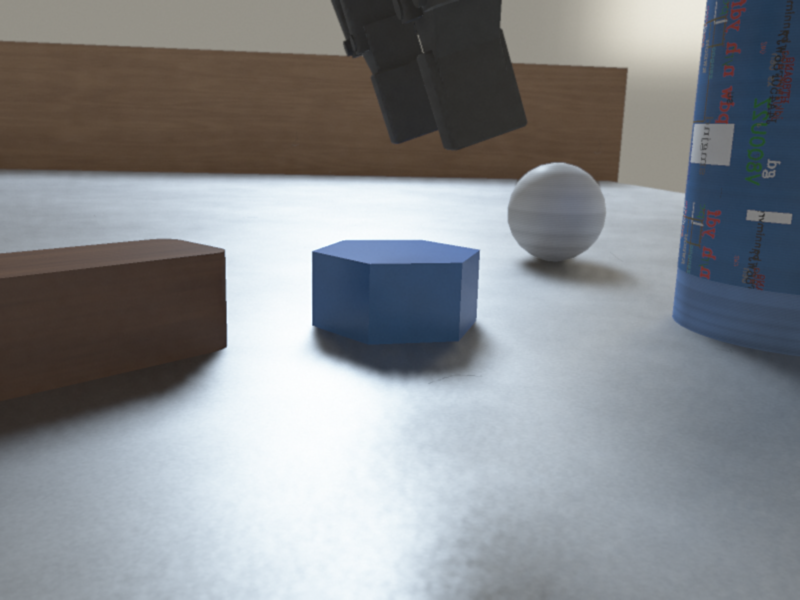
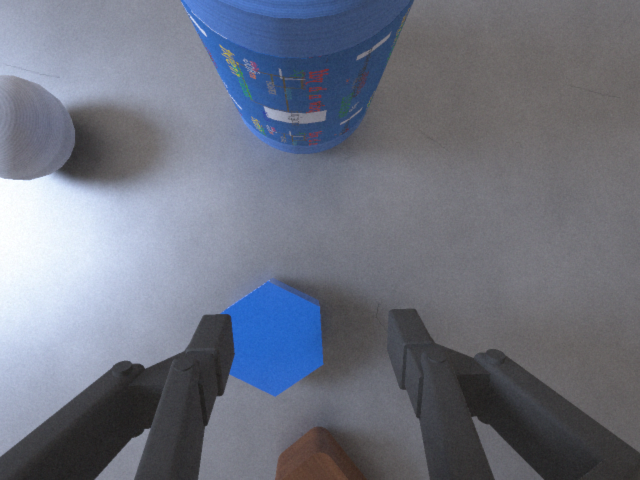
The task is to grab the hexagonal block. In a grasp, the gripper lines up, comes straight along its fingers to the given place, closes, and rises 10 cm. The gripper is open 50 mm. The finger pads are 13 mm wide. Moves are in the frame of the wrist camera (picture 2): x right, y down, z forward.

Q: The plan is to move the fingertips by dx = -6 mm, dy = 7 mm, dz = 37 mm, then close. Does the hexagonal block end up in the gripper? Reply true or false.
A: false

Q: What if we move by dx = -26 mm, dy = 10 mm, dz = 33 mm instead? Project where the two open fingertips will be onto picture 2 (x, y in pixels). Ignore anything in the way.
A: (188, 341) and (311, 337)

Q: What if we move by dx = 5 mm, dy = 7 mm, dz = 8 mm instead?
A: (251, 349) and (397, 344)
